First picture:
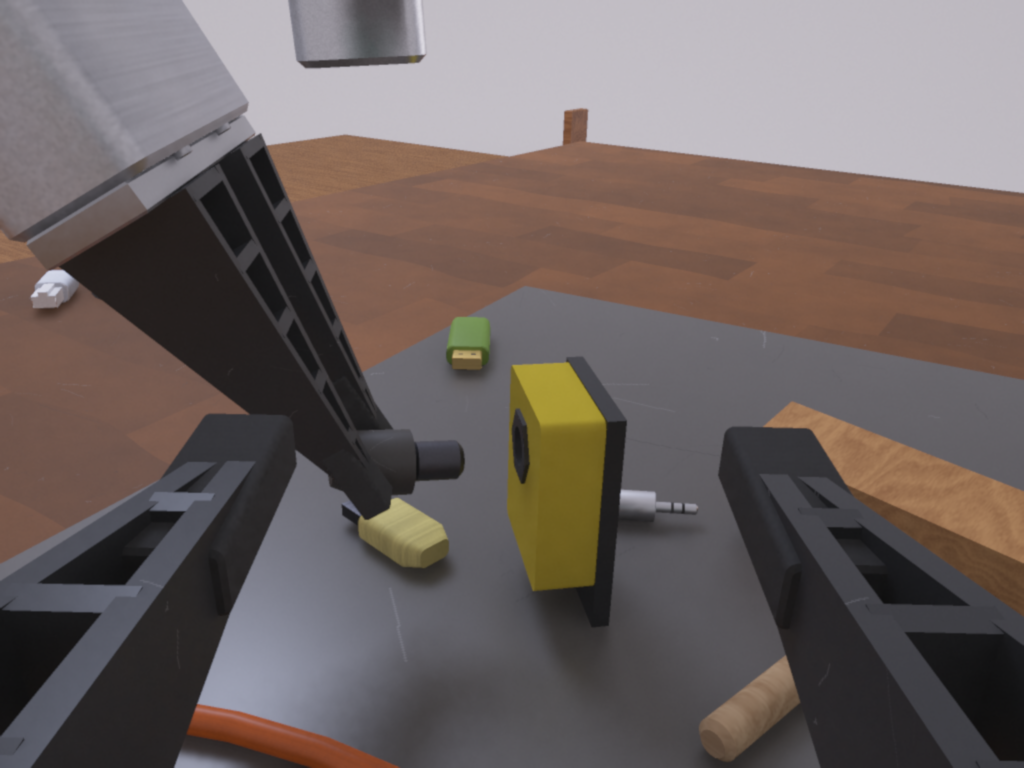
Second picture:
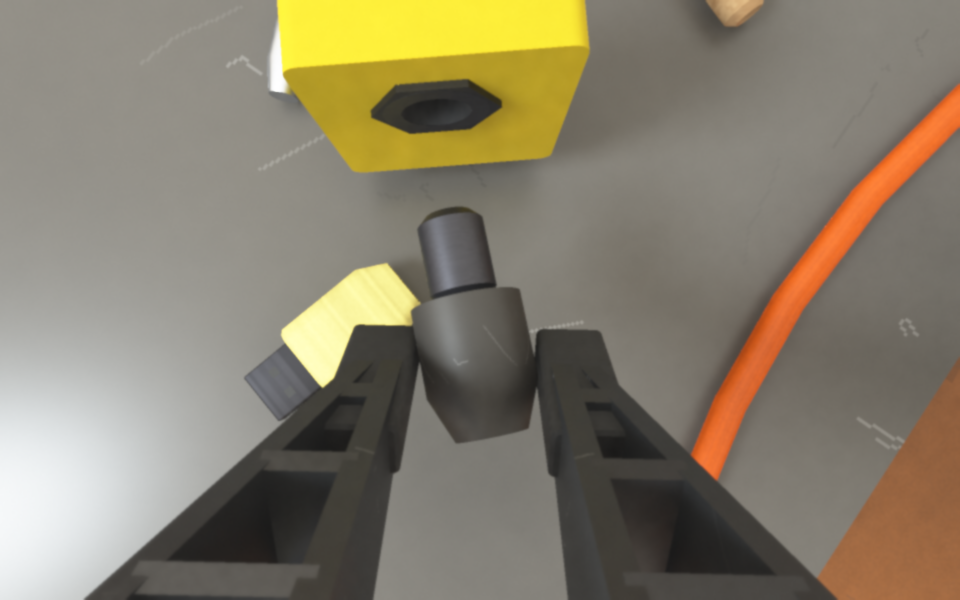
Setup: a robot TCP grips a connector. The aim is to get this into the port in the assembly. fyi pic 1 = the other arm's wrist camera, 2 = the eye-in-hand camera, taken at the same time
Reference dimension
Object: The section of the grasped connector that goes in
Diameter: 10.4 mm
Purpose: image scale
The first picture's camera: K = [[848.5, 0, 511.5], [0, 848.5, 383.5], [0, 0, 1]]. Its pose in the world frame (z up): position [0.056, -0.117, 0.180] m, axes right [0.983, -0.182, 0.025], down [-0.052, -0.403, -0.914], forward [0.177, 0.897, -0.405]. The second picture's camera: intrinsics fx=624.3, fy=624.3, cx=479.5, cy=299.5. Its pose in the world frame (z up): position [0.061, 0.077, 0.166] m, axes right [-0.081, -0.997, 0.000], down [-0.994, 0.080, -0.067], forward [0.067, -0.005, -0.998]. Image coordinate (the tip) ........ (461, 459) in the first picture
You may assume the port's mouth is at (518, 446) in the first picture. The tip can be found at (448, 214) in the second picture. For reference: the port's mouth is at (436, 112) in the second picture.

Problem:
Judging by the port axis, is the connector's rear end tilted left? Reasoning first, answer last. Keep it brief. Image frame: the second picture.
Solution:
Tip at (448, 214)
30 mm back along its center line: (486, 405)
If it were straight, that would be at (463, 408)
The difference has a component of 22.6 px right
At about 6.63 px/mm, that's 22.6 / 6.63 = 3.4 mm
Its rear end leans asin(3.4 / 30) = 7° that way, so its tip points left
Answer: No

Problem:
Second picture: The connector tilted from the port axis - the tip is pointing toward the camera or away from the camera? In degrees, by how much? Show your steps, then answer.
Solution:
If it were straight, the connector would be seen about 78° from end-on
It's seen about 73° from end-on
Its rear end leans 78 - 73 = 5° toward the camera, so its tip points away from the camera
Answer: Away, 5°

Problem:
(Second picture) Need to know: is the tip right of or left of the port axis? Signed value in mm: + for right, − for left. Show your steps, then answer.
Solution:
Tip at (448, 214), port at (436, 112)
Gap along the axis ≈ 15.5 mm
Pushed straight in, it lands at (440, 118)
Its miss has a component of 3.5 px right
Scale that way ≈ 6.43 px/mm
Offset = 3.5 / 6.43 = 0.5 mm
Answer: 0.5

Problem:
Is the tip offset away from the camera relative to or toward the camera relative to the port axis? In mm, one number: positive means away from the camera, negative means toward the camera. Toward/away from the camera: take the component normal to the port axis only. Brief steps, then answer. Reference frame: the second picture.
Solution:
The second picture: tip at (448, 214), port at (436, 112)
The first picture: tip at (461, 459), port at (518, 446)
Let g be the gap along the axis, d the offset away from the second picture's camera, and s the offset to the right in the second picture
s ≈ 0.5 mm
In the second picture it looks 15.4 mm out along the axis: 0.93 g + 0.35 d = 15.4
In the first picture it looks 2.5 mm across the axis (down is positive): 0.86 d + 0.51 s = 2.5
Solving: g = 15.6 mm, d = 2.6 mm
Answer: 2.6
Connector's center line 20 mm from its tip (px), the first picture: (386, 462)
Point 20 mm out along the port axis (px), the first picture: (443, 451)
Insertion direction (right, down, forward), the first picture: [0.98, -0.05, 0.18]
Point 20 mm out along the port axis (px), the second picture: (446, 241)
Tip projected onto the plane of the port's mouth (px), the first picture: (518, 455)
